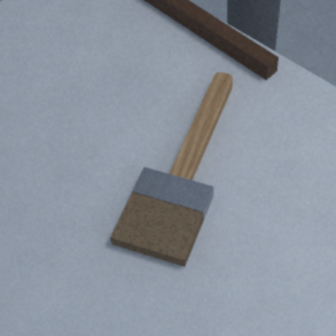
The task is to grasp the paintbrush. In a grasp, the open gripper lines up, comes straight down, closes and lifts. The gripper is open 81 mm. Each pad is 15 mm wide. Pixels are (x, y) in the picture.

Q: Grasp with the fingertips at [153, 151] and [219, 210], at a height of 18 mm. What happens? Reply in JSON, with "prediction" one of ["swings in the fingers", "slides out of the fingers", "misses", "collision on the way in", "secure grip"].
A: {"prediction": "misses"}
